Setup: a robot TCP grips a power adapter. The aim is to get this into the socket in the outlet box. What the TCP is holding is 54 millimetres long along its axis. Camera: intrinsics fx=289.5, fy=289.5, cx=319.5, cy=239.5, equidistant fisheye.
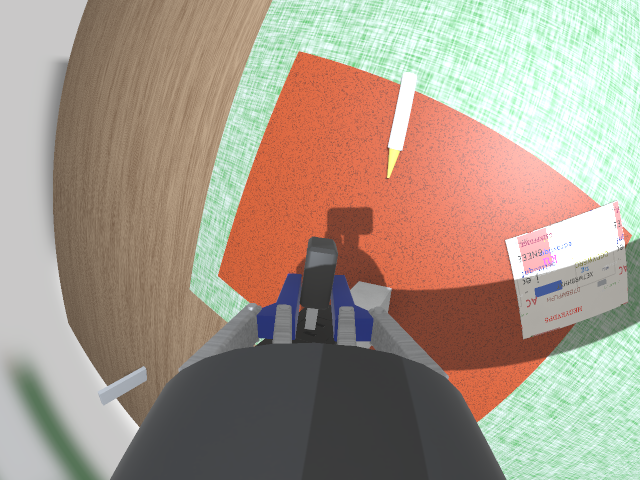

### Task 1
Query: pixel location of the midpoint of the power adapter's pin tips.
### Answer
(309, 324)
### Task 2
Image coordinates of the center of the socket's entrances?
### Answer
(314, 329)
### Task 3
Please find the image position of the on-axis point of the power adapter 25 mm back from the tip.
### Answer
(315, 288)
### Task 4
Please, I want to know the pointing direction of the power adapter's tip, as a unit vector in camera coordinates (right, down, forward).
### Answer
[-0.15, 0.97, 0.22]
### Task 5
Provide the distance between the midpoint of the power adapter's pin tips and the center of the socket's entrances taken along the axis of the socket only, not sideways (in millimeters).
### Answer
2.6
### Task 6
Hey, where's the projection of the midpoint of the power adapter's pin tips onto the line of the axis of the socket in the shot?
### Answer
(314, 325)
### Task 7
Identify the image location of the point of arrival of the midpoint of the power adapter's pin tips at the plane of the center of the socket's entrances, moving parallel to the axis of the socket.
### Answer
(309, 327)
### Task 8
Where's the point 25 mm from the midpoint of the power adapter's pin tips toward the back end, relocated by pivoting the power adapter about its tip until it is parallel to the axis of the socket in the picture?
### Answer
(311, 288)
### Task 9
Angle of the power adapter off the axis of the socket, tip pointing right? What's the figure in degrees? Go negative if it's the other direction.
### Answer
-6
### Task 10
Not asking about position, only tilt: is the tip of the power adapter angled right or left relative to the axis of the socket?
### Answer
left
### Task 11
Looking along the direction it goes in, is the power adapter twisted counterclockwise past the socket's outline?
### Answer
Yes.
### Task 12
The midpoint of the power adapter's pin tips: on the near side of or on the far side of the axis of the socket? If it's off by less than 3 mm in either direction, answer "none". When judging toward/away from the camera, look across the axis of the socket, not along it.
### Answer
none
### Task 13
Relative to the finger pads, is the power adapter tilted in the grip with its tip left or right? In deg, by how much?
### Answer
7° left
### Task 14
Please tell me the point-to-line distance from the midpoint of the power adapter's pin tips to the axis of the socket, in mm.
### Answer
3.3
